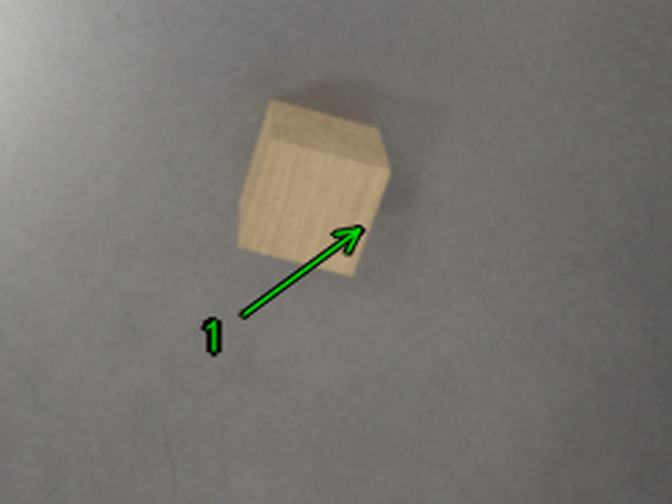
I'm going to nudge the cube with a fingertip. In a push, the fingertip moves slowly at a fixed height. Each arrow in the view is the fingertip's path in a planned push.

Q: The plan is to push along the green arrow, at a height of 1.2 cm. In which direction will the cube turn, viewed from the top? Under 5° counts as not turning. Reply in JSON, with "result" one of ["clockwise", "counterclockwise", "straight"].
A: {"result": "counterclockwise"}
